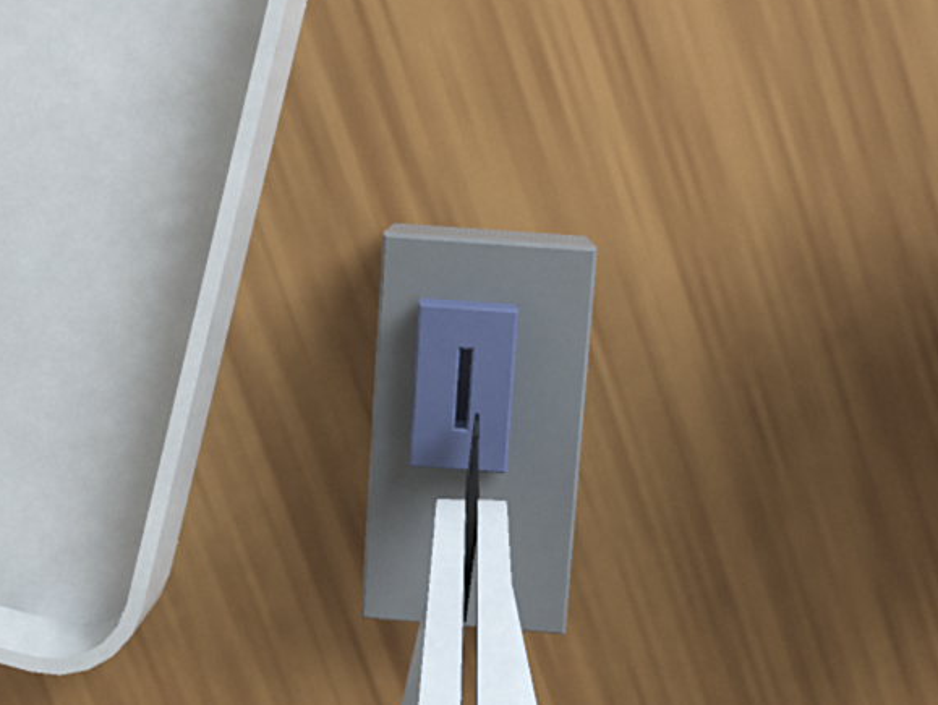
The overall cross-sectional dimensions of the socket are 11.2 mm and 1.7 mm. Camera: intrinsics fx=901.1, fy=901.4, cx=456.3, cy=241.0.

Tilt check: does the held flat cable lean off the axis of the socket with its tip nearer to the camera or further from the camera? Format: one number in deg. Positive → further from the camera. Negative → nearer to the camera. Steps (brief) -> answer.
Tip at (472, 449)
30 mm back along its center line: (471, 541)
If it were straight, that would be at (466, 548)
The difference has a component of 7.3 px nearer to the camera
At about 9.39 px/mm, that's 7.3 / 9.39 = 0.8 mm
Its tail end leans asin(0.8 / 30) = 2° that way, so its tip points further from the camera
Answer: +2
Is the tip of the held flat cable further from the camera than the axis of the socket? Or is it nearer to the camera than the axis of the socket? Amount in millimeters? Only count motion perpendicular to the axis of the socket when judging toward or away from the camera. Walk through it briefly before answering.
Tip at (472, 449), socket at (462, 389)
Gap along the axis ≈ 2.5 mm
Pushed straight in, it lands at (472, 443)
Its miss has a component of 53.0 px further from the camera
Scale that way ≈ 7.08 px/mm
Offset = 53.0 / 7.08 = 7.5 mm
Answer: further, 7.5 mm
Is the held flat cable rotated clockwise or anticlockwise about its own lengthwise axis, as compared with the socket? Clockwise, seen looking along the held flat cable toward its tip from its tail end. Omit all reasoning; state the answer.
clockwise
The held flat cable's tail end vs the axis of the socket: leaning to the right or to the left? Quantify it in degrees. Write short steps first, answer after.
Tip at (472, 449)
30 mm back along its center line: (471, 541)
If it were straight, that would be at (466, 548)
The difference has a component of 3.9 px to the right
At about 9.81 px/mm, that's 3.9 / 9.81 = 0.4 mm
Its tail end leans asin(0.4 / 30) = 1° that way, so its tip points to the left
Answer: right, 1°
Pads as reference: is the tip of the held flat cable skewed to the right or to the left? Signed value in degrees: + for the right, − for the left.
0
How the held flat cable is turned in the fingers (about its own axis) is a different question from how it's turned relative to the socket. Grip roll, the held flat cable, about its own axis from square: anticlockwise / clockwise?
clockwise
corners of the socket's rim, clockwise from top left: (459, 349), (472, 350), (466, 429), (454, 428)
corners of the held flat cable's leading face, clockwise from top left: (474, 413), (479, 413), (470, 486), (465, 485)
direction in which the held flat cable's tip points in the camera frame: [0.02, -0.08, 1.00]
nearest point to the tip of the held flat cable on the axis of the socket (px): (462, 394)
